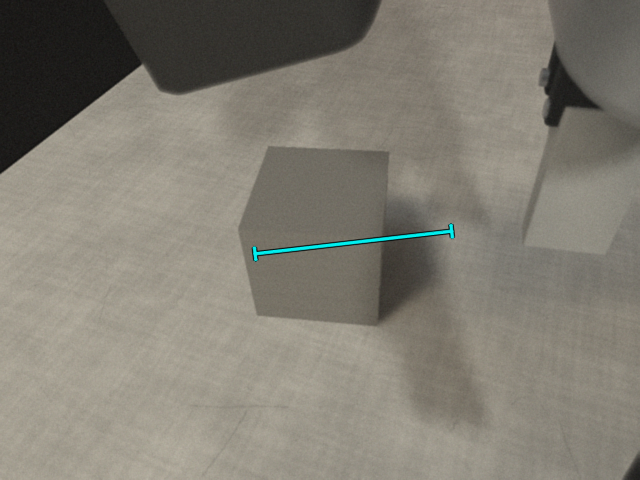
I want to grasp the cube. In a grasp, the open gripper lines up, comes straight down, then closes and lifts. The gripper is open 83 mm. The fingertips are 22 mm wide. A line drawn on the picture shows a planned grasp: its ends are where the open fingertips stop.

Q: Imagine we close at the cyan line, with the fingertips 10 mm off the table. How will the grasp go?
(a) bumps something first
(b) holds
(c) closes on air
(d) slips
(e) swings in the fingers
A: b
